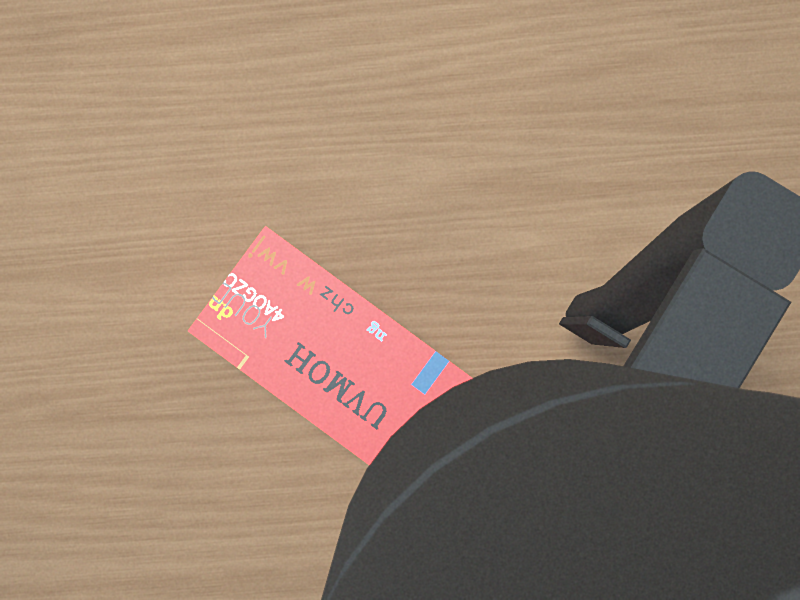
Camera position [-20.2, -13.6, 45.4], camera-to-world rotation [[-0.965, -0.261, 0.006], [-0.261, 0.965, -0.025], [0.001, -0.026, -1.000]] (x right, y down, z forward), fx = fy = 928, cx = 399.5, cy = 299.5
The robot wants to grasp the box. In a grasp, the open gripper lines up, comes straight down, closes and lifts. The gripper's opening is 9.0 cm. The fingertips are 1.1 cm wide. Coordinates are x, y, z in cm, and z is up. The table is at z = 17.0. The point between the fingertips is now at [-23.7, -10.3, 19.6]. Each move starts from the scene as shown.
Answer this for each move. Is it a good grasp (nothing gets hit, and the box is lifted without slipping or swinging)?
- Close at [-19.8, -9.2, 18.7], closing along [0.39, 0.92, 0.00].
Yes
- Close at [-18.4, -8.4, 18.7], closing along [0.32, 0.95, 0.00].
No
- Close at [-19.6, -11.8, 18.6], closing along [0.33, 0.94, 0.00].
Yes
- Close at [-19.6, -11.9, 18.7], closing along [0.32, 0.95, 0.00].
Yes
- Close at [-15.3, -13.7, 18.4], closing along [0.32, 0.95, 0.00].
Yes
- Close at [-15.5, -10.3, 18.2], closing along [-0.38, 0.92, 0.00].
No
